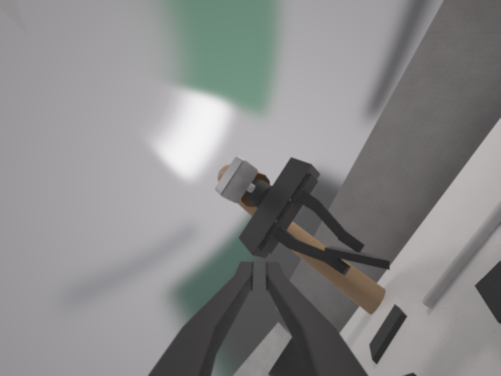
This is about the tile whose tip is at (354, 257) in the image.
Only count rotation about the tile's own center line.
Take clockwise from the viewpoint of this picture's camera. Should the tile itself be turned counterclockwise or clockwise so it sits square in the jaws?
Clockwise
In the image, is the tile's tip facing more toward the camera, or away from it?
Toward
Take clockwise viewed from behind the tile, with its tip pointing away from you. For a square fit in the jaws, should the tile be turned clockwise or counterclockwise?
Counterclockwise
